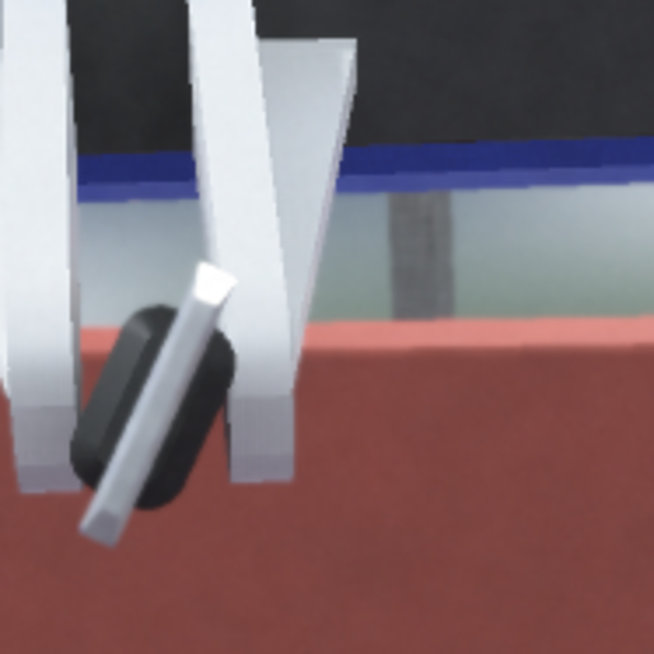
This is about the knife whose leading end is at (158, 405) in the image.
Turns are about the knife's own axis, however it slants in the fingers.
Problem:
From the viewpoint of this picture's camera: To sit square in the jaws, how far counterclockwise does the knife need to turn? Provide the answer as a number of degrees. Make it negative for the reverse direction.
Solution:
28
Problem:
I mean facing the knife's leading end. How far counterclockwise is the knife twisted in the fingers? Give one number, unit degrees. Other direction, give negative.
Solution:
-28
